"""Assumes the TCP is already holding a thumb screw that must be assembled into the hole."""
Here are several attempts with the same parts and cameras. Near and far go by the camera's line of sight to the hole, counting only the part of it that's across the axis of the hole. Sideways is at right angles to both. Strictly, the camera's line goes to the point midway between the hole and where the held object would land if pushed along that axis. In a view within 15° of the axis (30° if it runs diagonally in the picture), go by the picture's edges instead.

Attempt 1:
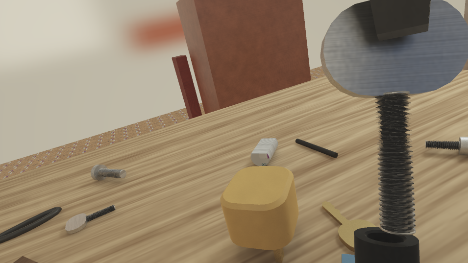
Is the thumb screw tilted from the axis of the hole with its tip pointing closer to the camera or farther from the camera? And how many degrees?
Farther, 2 degrees
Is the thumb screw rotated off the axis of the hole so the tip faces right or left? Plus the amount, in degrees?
0 degrees
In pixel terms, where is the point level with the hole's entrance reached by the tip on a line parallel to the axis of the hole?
(397, 244)
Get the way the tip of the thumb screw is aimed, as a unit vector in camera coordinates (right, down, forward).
[0.04, 1.00, 0.00]

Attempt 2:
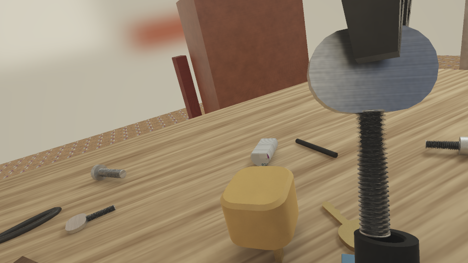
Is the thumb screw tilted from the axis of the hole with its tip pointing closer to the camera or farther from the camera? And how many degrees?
Farther, 1 degree
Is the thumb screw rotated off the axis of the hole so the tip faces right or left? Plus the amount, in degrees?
0 degrees
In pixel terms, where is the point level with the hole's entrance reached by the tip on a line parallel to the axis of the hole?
(374, 234)
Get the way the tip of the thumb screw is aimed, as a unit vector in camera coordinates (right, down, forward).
[0.03, 1.00, -0.01]

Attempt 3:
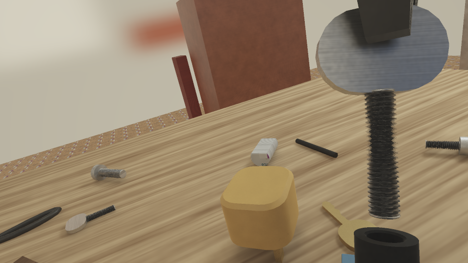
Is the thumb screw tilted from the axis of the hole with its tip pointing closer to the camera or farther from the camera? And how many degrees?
0 degrees
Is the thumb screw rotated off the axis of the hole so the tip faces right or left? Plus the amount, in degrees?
0 degrees
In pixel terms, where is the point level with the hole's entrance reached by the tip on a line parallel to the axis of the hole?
(384, 235)
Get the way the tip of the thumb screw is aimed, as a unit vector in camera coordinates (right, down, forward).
[0.02, 1.00, -0.02]

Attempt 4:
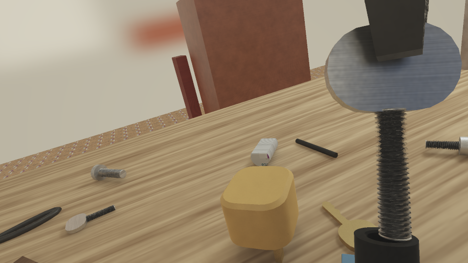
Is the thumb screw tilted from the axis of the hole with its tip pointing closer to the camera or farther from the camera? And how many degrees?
0 degrees
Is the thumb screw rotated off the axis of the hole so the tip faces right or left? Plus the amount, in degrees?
0 degrees
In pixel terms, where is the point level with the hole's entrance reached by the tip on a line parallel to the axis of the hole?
(394, 237)
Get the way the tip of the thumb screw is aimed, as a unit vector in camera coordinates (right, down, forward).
[0.02, 1.00, -0.02]

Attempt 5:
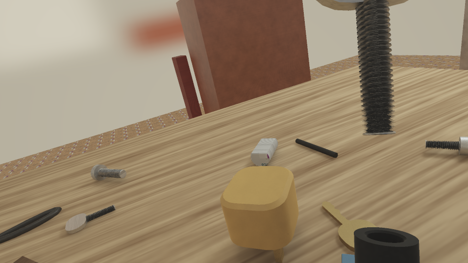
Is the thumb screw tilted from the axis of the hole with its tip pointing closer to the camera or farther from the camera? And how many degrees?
Farther, 1 degree
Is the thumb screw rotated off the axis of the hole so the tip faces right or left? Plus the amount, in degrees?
Right, 1 degree
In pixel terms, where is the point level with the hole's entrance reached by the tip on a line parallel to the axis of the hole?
(382, 243)
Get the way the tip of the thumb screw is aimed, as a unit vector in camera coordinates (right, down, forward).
[0.05, 1.00, -0.01]

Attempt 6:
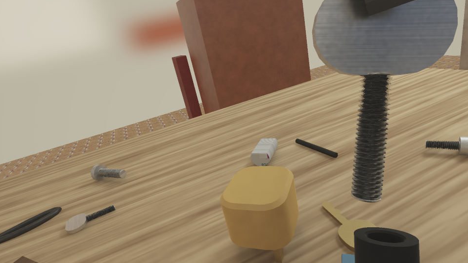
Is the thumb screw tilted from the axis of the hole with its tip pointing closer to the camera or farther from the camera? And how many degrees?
Farther, 9 degrees
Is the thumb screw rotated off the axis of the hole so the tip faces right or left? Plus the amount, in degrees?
Left, 6 degrees
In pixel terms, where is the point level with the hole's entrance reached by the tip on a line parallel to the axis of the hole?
(366, 233)
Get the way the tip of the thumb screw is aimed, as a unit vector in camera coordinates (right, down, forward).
[0.00, 0.99, 0.17]

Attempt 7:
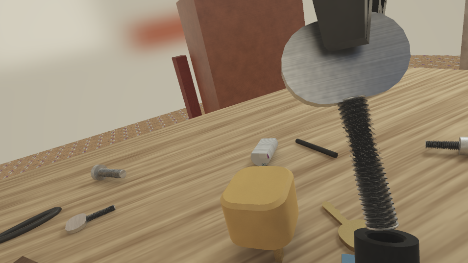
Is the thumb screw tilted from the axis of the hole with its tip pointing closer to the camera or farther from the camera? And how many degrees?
0 degrees
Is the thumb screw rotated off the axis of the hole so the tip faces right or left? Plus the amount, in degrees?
Right, 11 degrees
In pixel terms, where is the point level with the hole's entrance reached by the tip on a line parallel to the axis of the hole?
(382, 242)
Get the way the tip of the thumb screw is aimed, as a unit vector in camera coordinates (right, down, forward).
[0.19, 0.98, -0.11]

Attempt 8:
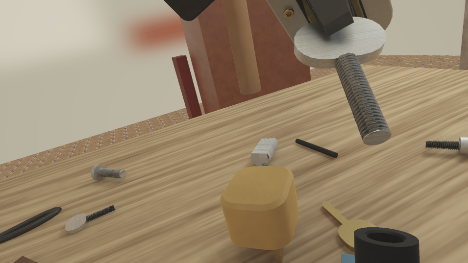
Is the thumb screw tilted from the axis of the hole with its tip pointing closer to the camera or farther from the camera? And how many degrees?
Closer, 30 degrees
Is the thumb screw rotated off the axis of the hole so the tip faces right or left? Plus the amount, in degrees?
Right, 16 degrees
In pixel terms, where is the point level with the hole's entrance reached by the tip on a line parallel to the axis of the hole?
(380, 230)
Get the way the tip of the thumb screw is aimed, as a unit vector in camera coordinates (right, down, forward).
[0.04, 0.82, -0.57]
